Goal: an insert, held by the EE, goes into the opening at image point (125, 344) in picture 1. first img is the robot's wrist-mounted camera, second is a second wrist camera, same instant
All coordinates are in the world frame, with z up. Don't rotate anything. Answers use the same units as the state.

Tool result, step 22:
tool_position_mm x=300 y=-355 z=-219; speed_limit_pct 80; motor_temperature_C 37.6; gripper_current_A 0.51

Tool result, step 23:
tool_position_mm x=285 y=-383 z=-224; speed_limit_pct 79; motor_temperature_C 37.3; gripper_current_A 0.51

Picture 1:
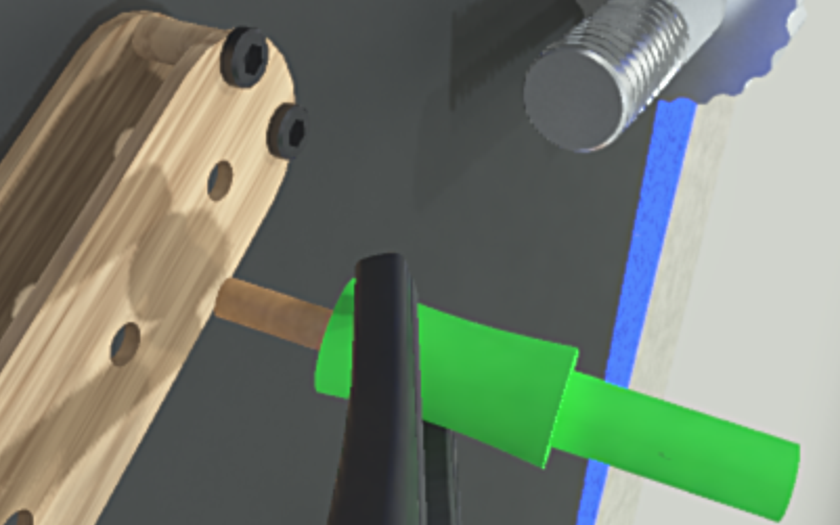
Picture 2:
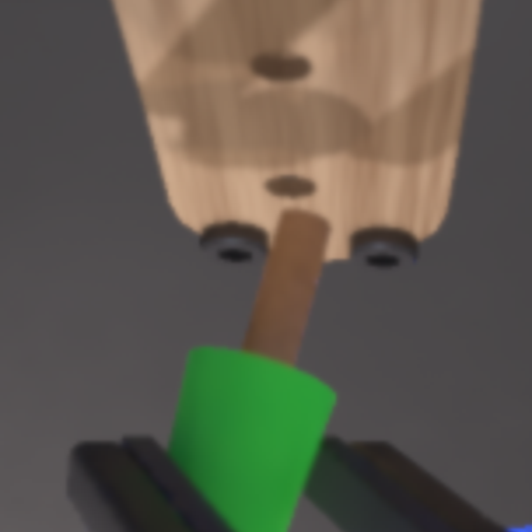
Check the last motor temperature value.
37.3 C
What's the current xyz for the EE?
x=285 y=-383 z=-224
